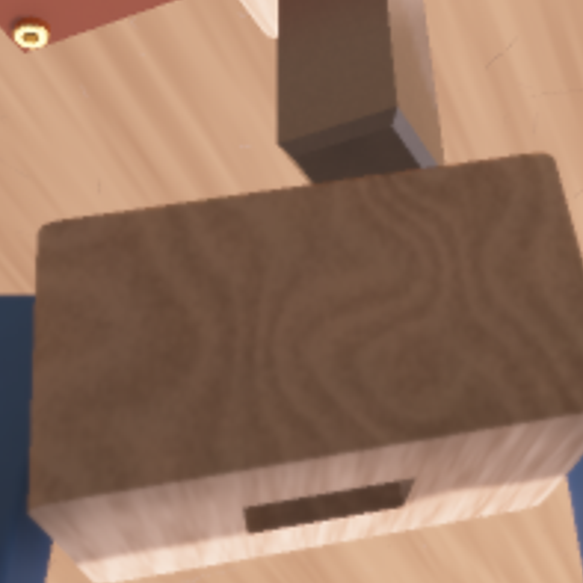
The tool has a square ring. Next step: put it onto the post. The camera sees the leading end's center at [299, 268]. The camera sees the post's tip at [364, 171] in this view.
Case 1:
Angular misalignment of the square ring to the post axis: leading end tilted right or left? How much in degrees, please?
6° left
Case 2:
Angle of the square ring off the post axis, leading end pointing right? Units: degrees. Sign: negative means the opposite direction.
-6
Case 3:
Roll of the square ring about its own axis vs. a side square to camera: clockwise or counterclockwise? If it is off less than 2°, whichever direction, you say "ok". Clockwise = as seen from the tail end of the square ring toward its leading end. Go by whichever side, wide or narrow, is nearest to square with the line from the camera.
Clockwise
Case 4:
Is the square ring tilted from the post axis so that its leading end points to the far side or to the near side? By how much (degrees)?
14° to the near side
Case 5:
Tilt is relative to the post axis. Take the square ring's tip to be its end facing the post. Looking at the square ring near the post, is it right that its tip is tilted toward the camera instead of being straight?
Yes
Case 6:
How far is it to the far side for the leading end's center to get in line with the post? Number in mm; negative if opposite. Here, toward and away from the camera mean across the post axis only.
0
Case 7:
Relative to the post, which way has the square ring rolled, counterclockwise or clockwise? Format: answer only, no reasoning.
Clockwise
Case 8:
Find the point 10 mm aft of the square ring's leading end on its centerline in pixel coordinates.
[313, 382]
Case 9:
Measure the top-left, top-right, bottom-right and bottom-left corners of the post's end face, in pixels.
[292, 157], [392, 126], [434, 185], [337, 214]
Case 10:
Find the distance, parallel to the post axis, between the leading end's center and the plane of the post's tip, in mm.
10 mm
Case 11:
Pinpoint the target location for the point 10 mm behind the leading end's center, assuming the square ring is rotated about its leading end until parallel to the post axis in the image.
[301, 374]
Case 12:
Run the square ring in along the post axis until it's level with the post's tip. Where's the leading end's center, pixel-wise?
[298, 175]
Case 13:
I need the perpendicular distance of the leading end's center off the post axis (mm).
7
